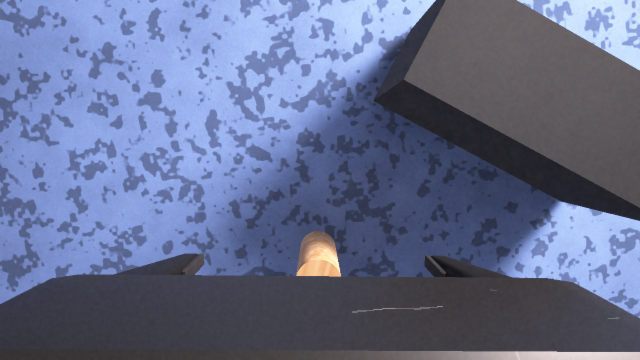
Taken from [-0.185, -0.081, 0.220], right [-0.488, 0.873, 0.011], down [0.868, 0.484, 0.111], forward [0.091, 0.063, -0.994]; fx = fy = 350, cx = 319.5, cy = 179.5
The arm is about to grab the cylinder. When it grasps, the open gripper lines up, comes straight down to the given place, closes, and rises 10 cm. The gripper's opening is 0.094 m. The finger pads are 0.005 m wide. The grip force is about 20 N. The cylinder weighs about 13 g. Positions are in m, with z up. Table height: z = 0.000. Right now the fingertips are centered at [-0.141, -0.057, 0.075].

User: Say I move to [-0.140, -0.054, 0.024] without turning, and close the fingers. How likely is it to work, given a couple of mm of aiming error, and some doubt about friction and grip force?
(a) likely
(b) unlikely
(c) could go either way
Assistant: b
